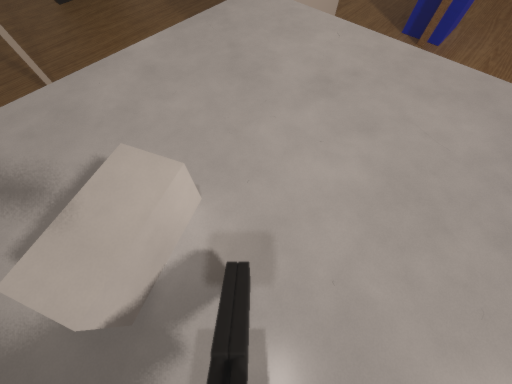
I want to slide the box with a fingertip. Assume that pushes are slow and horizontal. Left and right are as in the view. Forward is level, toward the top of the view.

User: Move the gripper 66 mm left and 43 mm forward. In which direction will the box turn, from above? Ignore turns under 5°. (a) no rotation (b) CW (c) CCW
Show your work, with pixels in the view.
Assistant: The push goes from (238, 274) to (133, 201).
In the view, it goes mostly left.
The center of mass is at (126, 231). Projected to the push's height, it's at (132, 235).
The push's line passes above the center of mass.
Pushing left, above the center of mass, turns it counterclockwise.
Answer: c

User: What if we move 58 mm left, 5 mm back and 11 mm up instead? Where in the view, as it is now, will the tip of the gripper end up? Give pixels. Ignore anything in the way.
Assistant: (111, 283)

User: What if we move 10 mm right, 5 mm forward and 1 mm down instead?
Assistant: (258, 265)
